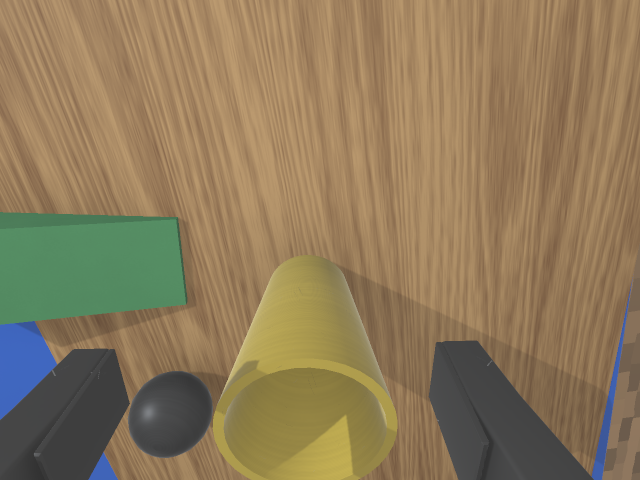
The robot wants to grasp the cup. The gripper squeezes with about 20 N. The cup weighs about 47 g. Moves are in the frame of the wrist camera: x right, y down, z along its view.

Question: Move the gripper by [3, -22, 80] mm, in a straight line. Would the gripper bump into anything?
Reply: No.

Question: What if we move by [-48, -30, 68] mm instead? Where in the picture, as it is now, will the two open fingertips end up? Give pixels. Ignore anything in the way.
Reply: [90, 250] and [274, 247]

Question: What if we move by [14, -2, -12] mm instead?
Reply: [157, 386] and [507, 378]

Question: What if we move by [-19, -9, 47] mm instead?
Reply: [135, 308] and [345, 304]

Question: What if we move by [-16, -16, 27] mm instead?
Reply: [117, 299] and [360, 294]

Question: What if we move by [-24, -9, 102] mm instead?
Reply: [176, 289] and [329, 286]

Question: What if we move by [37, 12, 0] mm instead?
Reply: [268, 424] and [575, 417]

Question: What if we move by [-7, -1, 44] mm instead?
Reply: [164, 330] and [377, 326]
